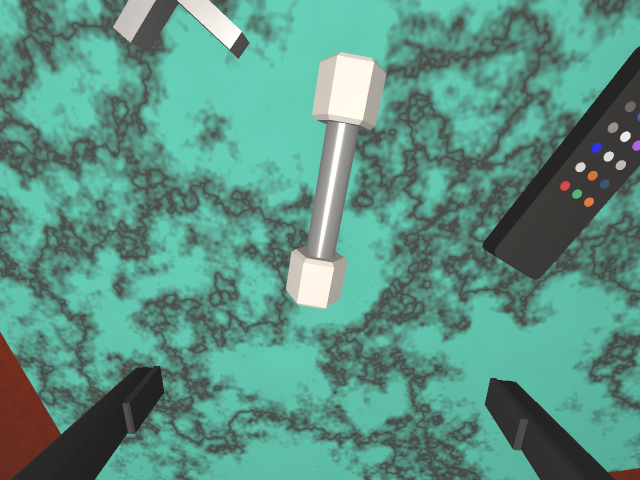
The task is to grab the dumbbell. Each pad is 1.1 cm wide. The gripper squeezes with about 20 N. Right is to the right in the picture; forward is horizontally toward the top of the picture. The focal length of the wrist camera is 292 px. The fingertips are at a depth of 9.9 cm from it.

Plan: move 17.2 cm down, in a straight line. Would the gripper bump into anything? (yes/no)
yes
